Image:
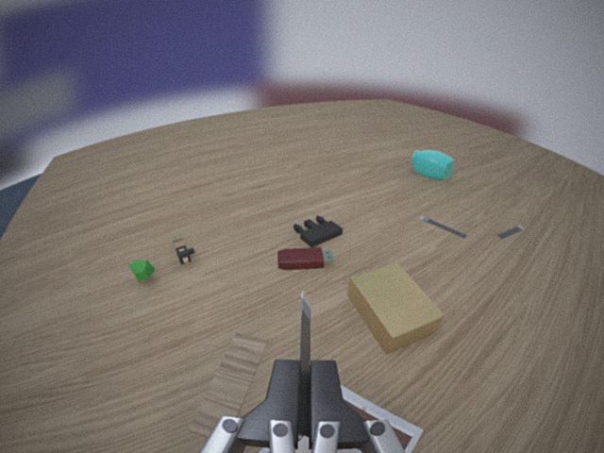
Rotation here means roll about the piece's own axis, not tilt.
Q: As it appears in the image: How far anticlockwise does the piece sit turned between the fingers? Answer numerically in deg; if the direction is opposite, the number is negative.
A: 23
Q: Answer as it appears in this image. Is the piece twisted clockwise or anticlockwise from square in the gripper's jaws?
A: Anticlockwise
